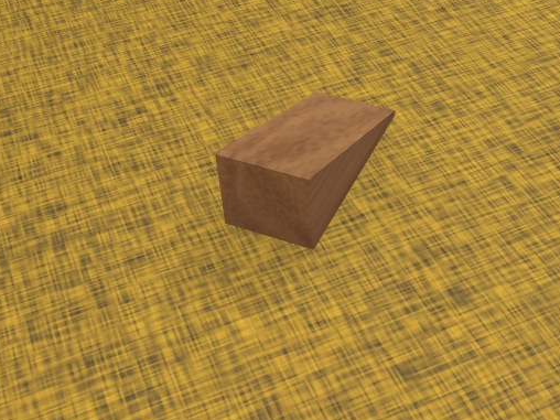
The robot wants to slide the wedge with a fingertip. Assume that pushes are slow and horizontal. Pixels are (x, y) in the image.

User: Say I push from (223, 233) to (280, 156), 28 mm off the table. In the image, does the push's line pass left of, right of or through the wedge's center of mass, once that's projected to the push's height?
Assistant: Through it

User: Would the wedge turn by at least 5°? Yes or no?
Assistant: No
